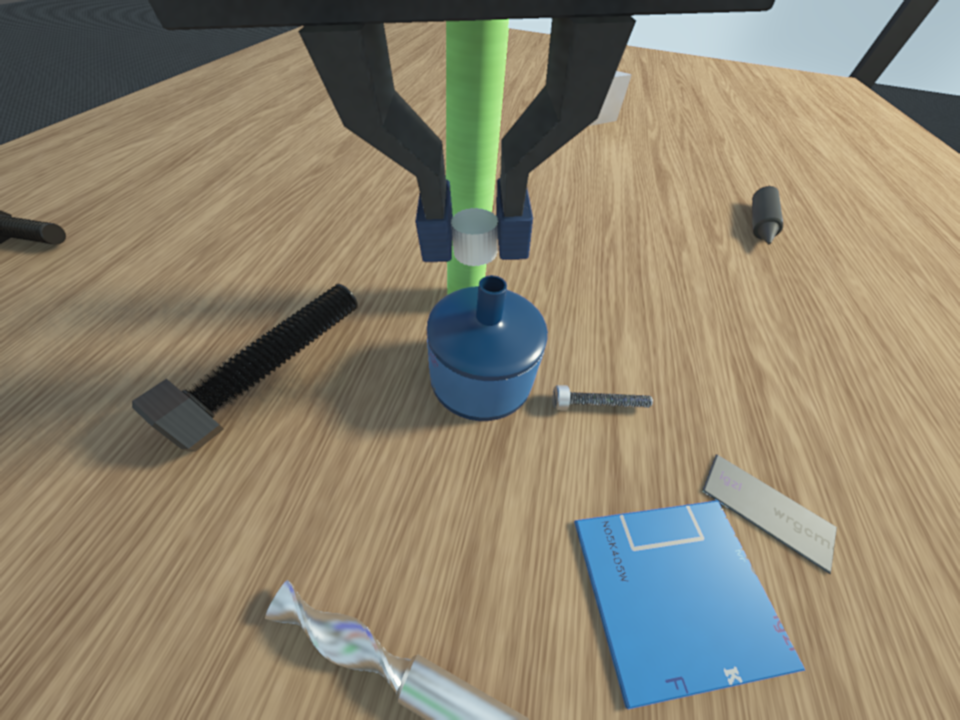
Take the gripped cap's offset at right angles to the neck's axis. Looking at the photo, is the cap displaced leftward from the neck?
Yes
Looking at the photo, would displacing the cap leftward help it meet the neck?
No
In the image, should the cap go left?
No
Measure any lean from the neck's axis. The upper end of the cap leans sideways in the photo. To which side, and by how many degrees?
Left, 5°
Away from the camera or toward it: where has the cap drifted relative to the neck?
Away from it
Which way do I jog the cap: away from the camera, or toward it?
toward
